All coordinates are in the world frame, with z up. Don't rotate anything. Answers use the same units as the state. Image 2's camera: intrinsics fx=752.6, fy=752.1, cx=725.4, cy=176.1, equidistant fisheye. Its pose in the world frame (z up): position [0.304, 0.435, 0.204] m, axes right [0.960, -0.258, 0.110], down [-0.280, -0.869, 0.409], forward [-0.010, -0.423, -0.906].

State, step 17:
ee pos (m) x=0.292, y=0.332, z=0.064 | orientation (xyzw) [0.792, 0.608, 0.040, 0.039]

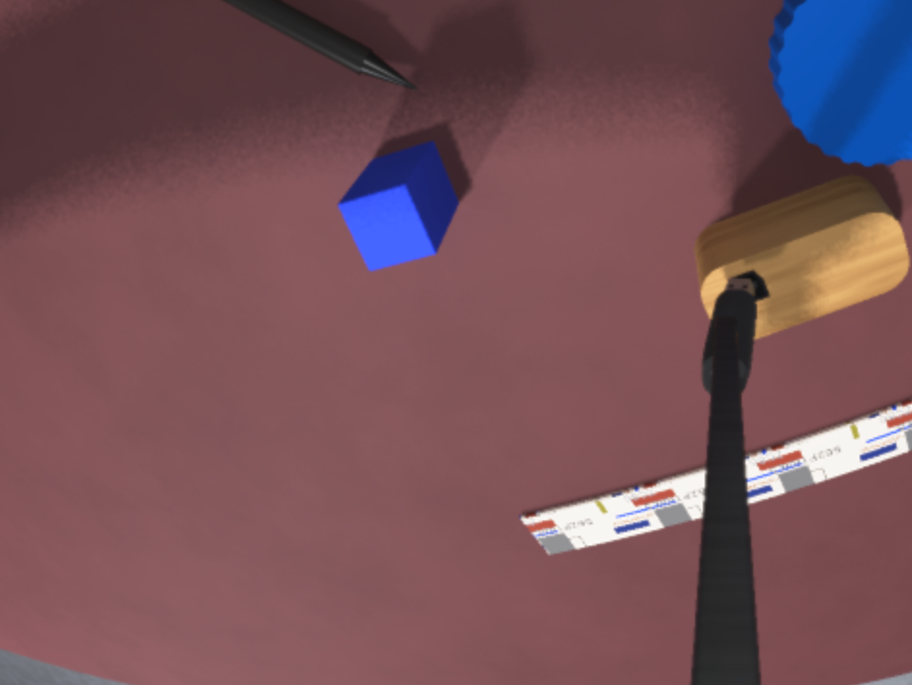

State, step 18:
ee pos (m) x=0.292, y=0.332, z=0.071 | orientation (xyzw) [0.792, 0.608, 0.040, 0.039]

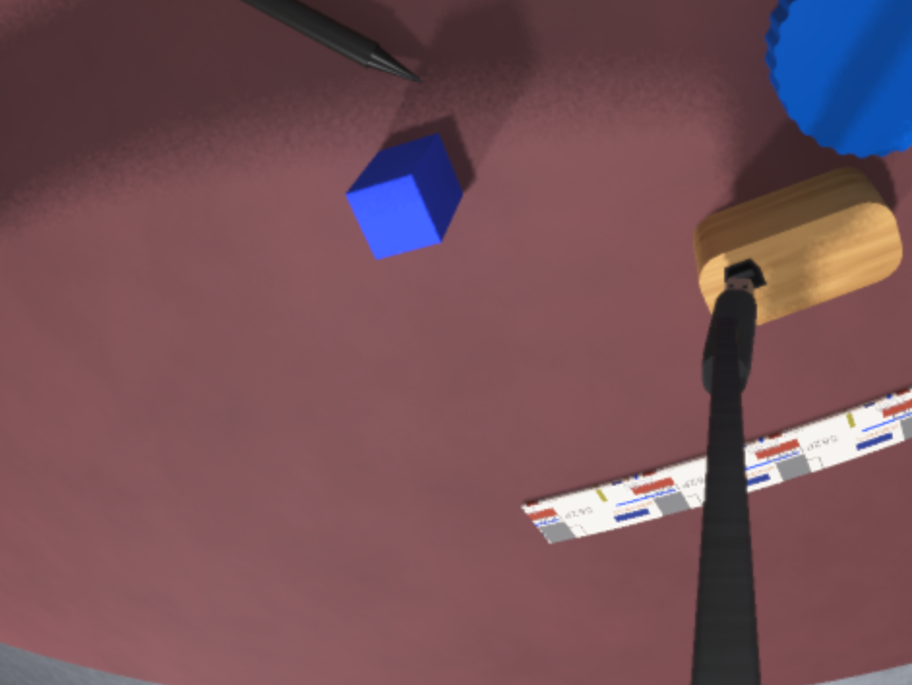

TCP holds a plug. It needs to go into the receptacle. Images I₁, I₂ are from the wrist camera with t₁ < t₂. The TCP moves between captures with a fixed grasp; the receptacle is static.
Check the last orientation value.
[0.792, 0.608, 0.040, 0.039]

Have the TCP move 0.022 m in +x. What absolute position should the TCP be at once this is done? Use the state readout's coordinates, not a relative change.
x=0.314, y=0.332, z=0.071
